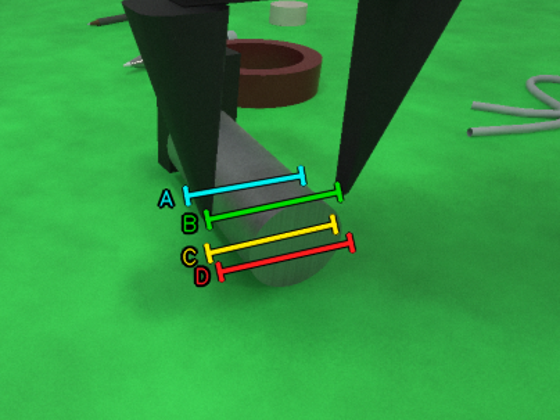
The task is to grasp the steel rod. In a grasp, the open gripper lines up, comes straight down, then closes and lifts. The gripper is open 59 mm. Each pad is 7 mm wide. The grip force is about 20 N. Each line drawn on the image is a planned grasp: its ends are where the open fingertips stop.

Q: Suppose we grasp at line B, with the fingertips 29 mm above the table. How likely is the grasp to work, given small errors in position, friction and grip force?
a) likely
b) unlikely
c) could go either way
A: b
